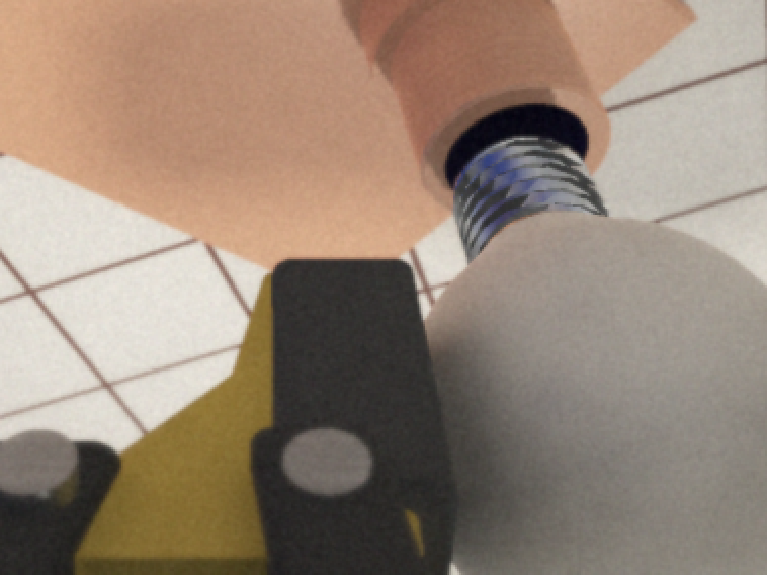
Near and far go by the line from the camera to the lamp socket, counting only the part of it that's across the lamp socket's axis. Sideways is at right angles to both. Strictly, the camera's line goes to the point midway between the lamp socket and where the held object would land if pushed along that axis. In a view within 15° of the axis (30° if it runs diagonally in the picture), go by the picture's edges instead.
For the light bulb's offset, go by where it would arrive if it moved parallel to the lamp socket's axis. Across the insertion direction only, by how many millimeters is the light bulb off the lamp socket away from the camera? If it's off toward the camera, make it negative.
+1.7 mm
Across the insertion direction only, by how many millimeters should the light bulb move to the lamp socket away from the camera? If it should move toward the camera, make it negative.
-1.7 mm
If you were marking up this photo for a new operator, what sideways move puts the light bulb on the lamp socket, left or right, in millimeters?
Right, 0.9 mm
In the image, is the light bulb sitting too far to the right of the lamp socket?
No
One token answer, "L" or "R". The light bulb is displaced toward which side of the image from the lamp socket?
L
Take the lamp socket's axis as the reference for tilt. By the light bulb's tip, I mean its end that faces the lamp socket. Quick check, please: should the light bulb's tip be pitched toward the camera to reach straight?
Yes
